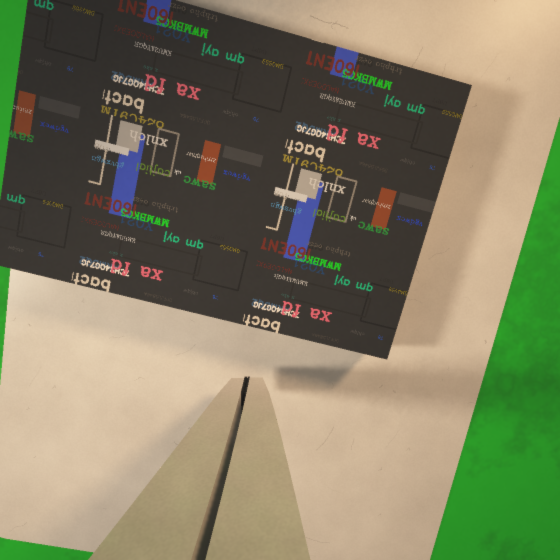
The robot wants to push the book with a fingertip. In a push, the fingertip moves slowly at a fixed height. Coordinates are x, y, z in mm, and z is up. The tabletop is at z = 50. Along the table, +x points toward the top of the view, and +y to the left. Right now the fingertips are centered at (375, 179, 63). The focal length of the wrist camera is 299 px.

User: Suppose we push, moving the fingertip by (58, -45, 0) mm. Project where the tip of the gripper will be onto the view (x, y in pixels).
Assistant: (343, 268)

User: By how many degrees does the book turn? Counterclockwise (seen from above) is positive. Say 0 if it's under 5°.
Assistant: 22

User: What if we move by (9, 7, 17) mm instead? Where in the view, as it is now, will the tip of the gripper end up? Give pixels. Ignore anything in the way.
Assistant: (226, 386)

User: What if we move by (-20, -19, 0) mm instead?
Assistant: (286, 426)
